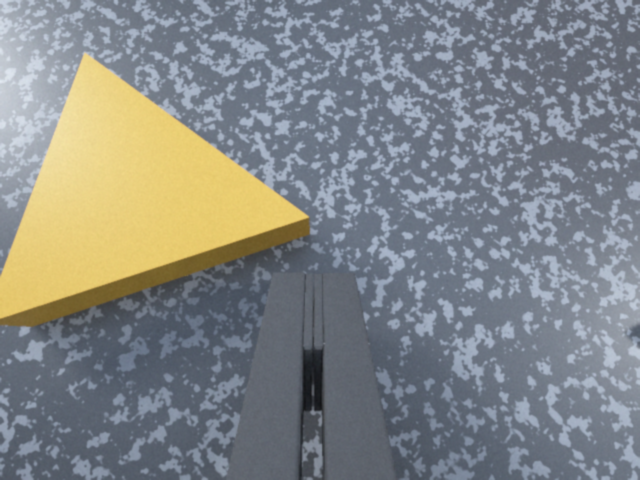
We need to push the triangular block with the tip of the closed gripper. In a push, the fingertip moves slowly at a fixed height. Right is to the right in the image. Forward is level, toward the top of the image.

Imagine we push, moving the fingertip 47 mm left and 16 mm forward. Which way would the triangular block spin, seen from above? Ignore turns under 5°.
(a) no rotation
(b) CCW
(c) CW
c
